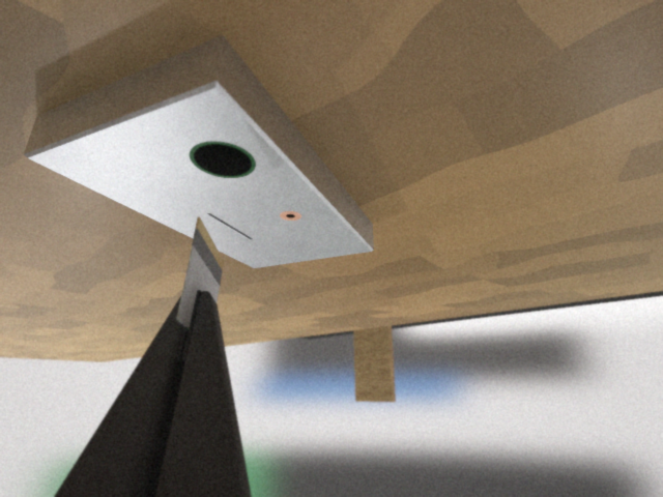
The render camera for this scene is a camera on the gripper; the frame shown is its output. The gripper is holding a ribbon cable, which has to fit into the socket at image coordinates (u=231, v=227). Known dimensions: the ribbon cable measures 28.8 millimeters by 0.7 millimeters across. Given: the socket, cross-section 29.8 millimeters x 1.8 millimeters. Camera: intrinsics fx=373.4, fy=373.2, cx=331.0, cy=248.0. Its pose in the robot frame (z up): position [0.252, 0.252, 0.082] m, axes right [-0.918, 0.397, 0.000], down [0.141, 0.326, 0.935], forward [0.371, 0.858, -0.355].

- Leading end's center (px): [212, 241]
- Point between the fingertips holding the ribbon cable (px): [200, 296]
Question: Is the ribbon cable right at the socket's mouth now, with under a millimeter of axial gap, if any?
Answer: No
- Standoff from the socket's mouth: 19.9 mm
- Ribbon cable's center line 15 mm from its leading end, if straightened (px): [206, 284]
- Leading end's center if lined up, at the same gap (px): [226, 271]
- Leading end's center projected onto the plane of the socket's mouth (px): [218, 188]
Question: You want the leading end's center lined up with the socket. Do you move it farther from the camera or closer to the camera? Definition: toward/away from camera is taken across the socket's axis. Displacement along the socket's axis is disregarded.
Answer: Farther
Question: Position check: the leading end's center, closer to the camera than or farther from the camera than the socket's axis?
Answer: Closer
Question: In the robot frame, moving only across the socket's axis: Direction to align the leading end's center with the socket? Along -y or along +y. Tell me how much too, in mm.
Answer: +y, 29.3 mm
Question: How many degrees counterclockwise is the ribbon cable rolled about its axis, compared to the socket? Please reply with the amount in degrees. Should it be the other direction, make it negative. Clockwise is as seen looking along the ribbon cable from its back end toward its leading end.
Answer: -23
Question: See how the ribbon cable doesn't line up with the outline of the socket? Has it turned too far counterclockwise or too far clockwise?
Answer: clockwise
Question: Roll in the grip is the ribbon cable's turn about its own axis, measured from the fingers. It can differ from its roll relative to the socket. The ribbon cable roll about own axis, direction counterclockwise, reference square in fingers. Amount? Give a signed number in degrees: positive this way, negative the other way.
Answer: 0
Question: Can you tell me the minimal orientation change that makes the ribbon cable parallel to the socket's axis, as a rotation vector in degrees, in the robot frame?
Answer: [-8, 3, 0]
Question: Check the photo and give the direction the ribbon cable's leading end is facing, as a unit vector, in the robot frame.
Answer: [0.06, 0.13, -0.99]
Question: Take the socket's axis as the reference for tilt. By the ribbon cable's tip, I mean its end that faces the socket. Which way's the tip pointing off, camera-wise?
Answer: Away from the camera.
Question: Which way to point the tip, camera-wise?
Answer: Toward the camera.
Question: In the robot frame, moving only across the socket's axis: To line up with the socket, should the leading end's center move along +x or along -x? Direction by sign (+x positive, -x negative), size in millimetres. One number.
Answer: +16.9
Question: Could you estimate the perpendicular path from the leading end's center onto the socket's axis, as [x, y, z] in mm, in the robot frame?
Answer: [16.9, 29.3, 0.0]
